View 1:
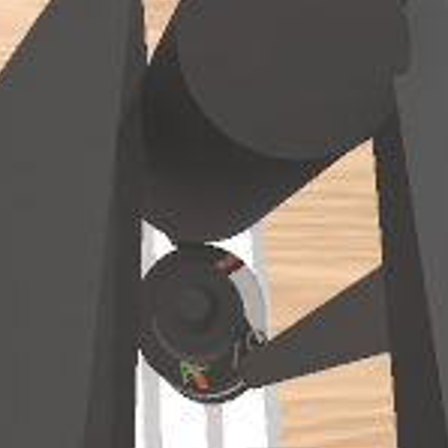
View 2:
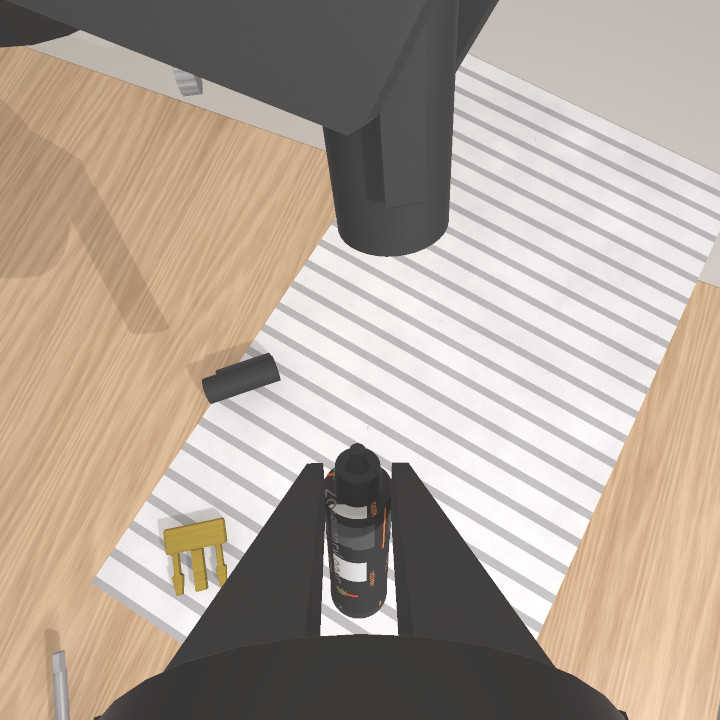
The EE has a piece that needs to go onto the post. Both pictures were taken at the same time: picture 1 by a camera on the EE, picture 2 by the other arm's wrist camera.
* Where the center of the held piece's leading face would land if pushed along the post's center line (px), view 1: (218, 235)
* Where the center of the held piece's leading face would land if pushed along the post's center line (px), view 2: (382, 472)
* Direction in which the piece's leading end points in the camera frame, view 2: [0.10, 0.64, 0.76]
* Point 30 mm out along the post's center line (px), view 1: (183, 281)
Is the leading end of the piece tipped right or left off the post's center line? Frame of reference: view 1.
Left
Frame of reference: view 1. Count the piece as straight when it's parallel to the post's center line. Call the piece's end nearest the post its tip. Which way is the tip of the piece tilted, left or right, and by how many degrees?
Left, 10 degrees
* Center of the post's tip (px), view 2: (357, 449)
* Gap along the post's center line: 64.9 mm
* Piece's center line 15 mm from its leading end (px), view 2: (387, 130)
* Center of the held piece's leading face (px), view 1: (201, 151)
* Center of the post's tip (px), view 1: (194, 304)
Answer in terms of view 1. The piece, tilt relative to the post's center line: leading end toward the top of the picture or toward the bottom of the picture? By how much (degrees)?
0°
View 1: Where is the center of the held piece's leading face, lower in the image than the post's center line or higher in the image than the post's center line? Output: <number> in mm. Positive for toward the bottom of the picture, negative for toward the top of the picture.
-8.9
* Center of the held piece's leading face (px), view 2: (392, 223)
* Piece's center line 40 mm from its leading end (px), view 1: (274, 62)
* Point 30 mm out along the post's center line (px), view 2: (356, 359)
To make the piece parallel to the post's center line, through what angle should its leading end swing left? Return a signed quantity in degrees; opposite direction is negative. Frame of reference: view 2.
5
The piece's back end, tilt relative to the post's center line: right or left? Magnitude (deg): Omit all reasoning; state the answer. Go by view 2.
Left, 5°
